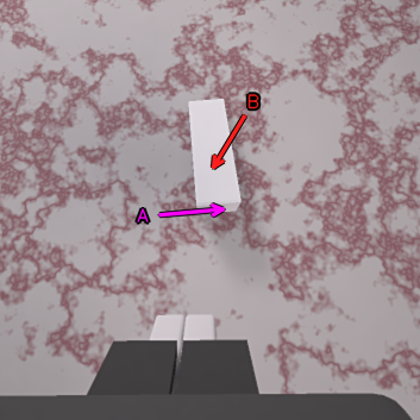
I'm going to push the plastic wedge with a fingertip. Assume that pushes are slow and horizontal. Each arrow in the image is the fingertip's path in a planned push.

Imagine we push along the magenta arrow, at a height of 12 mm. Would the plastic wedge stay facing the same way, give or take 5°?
No
